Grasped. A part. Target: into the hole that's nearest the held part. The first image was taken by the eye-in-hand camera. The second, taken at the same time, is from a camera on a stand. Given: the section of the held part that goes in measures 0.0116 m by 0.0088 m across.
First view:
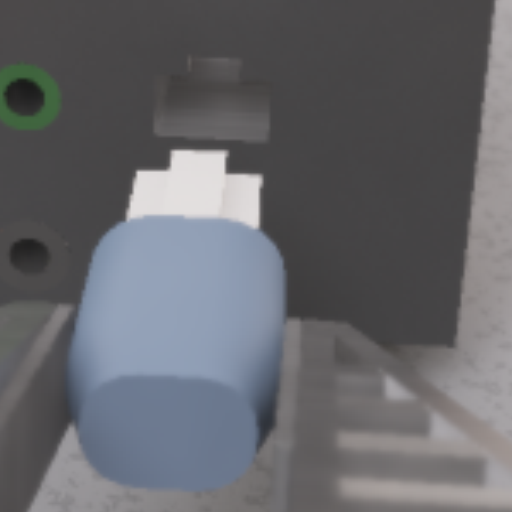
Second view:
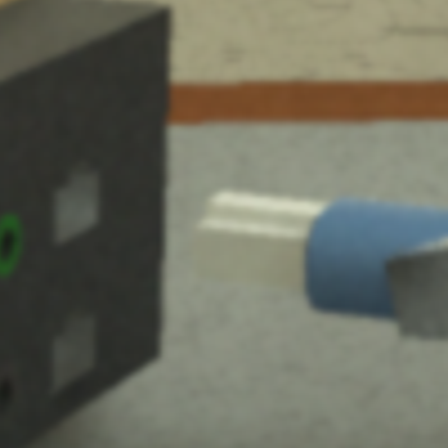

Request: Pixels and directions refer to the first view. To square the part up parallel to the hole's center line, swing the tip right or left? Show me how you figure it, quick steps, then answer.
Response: Tip at [198, 202]
30 mm back along its center line: [176, 373]
If it were straight, that would be at [163, 378]
The difference has a component of 11.1 px right
At about 12.77 px/mm, that's 11.1 / 12.77 = 0.9 mm
Its rear end leans asin(0.9 / 30) = 2° that way, so its tip points left
So: Right

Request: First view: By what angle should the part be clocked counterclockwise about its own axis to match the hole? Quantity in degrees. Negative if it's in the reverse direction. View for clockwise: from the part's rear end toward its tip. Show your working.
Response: Across its tip, its midline runs from [137, 200] to [259, 205]
Matched to the hole, that would run from [137, 200] to [259, 205]
So it's rolled about 0°
So: 0

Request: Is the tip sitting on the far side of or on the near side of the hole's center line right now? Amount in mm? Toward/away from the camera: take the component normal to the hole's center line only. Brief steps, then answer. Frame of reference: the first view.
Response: The first view: tip at [198, 202], hole at [212, 108]
The second view: tip at [211, 239], hole at [77, 207]
Let g be the gap along the axis, d the offset away from the first view's camera, and s the offset to the right in the first view
s ≈ 0.5 mm
In the first view it looks 9.0 mm out along the axis: 0.41 g + 0.91 d = 9.0
In the second view it looks 17.0 mm out along the axis: 0.91 g + 0.06 d + 0.4 s = 17.0
Solving: g = 18.4 mm, d = 1.6 mm
So: Far side, 1.6 mm
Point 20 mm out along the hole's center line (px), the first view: [194, 195]
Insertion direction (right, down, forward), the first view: [0.06, -0.47, 0.88]
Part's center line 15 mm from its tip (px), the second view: [325, 253]
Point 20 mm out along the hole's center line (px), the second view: [224, 228]
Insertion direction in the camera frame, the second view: [-0.95, -0.14, 0.29]
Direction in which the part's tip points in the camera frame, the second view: [-0.96, -0.11, 0.27]
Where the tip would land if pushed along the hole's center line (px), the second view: [77, 219]
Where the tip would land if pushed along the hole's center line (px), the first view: [214, 123]

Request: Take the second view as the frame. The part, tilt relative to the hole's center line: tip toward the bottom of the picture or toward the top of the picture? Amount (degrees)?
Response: Down, 1°
